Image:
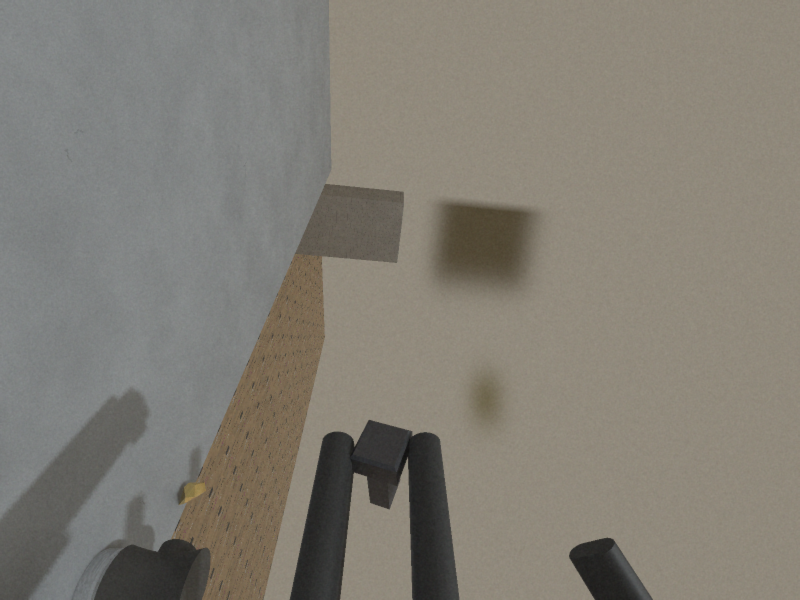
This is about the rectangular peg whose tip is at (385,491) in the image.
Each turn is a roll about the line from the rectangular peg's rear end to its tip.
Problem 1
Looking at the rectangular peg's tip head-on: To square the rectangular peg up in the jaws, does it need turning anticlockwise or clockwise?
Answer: clockwise
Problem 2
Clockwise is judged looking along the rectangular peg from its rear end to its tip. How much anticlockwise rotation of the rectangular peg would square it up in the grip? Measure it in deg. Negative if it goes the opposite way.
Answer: 19.7
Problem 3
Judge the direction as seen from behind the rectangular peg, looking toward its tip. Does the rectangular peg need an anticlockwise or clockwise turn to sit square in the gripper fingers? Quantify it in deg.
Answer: 19.7° anticlockwise
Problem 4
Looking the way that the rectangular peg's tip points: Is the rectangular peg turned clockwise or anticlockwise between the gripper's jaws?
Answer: clockwise
